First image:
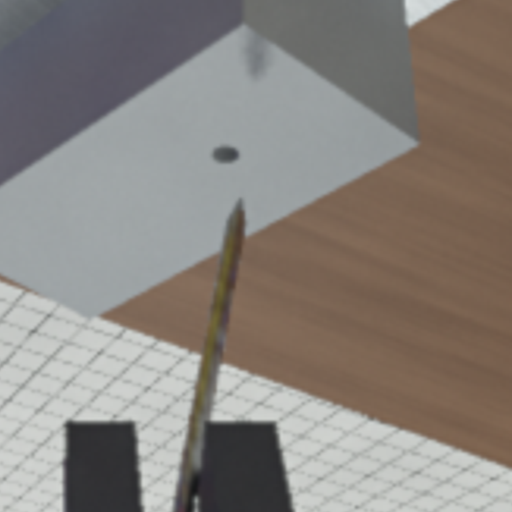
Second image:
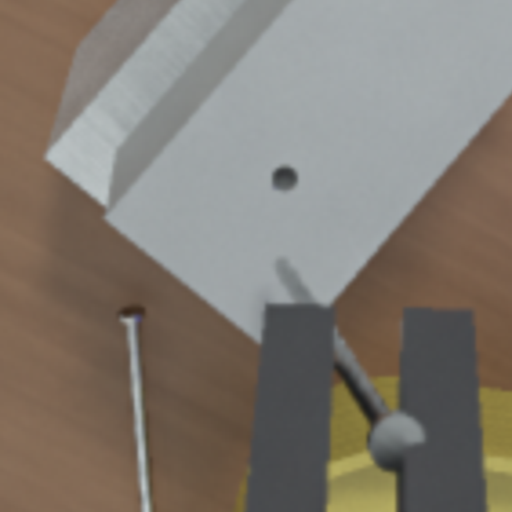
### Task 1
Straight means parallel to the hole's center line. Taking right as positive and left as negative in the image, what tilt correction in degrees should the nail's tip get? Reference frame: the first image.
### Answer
-9°
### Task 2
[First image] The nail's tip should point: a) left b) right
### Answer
a
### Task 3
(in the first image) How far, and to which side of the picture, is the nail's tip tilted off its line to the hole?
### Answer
9° to the right
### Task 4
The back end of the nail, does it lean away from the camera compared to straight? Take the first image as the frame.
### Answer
Yes
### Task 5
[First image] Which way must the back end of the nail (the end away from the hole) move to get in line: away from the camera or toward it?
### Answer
Toward it
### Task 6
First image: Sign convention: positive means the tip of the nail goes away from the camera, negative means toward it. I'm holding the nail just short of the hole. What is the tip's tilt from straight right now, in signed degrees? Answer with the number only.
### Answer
-4
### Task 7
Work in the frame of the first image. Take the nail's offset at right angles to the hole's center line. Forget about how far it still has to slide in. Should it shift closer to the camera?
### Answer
No
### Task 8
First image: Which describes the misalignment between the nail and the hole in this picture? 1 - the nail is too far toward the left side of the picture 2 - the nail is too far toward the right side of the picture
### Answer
2
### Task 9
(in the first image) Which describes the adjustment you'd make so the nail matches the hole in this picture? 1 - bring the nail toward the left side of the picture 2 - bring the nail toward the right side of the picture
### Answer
1
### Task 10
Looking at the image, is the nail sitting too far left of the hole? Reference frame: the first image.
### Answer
No
